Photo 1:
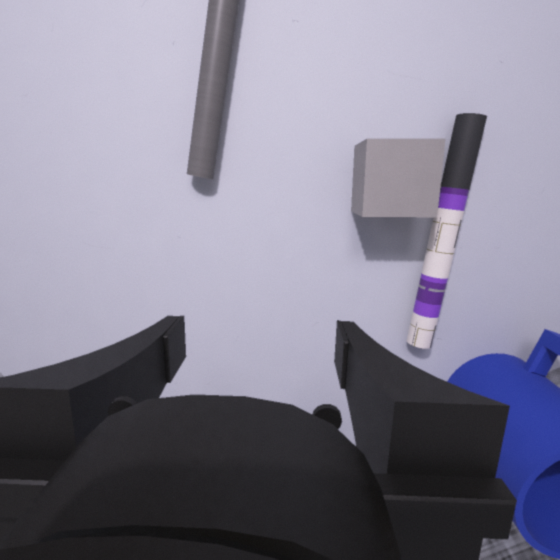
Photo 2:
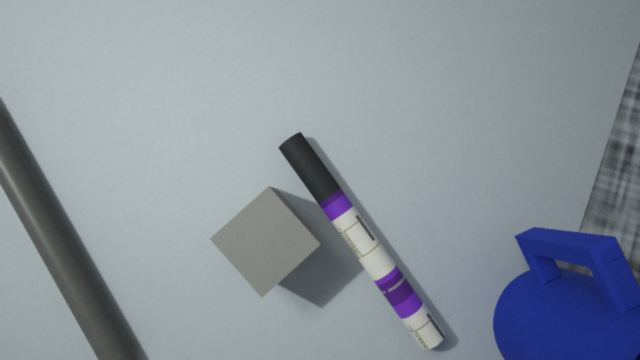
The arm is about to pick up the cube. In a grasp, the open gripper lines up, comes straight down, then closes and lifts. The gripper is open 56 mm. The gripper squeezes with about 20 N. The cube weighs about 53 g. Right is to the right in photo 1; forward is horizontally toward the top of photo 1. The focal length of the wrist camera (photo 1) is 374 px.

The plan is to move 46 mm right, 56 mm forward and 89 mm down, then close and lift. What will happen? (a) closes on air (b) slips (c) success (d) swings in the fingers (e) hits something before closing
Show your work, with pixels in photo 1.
Open fingertips: (303, 182) and (403, 184)
Their height above the table: 21 mm
Way in: a finger hits the cube at (417, 168).
Answer: e

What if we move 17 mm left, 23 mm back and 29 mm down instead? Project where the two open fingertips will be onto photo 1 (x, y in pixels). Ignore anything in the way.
(170, 357) and (290, 361)

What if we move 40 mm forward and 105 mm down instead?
(228, 209) and (318, 211)
